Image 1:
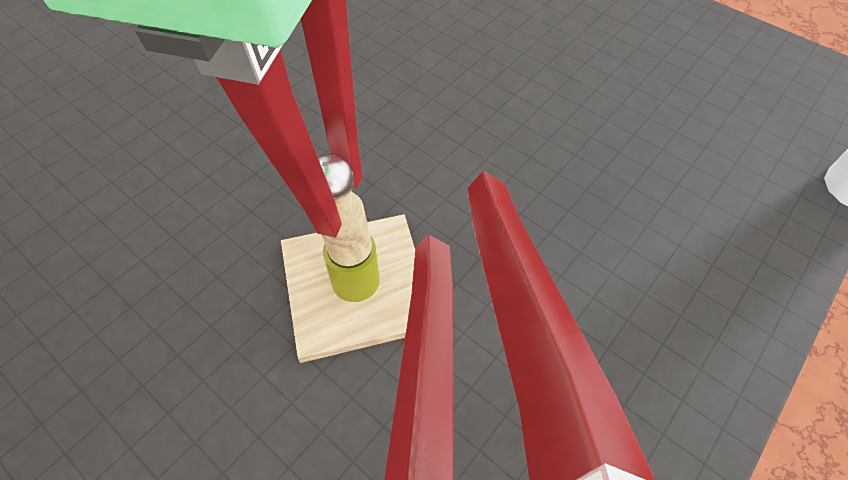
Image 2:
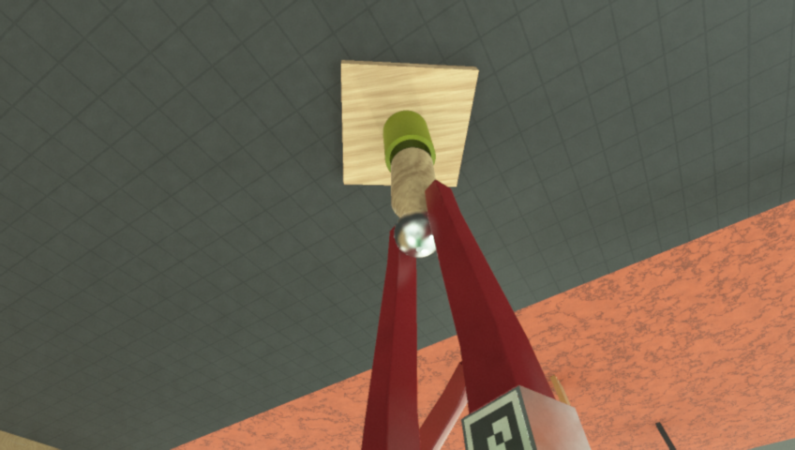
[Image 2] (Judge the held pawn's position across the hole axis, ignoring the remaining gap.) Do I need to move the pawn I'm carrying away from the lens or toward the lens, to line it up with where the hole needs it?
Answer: I need to move it toward the lens.
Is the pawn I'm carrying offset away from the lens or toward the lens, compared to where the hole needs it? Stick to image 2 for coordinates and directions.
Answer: It's offset away from the lens.
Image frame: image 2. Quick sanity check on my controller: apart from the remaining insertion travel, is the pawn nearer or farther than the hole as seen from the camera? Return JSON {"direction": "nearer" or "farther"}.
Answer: {"direction": "farther"}
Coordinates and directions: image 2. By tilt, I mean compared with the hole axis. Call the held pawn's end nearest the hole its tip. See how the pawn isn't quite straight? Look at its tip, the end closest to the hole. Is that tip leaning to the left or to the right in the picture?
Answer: Right
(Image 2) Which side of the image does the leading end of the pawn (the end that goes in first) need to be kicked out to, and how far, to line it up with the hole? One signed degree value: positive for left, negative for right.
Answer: 3°
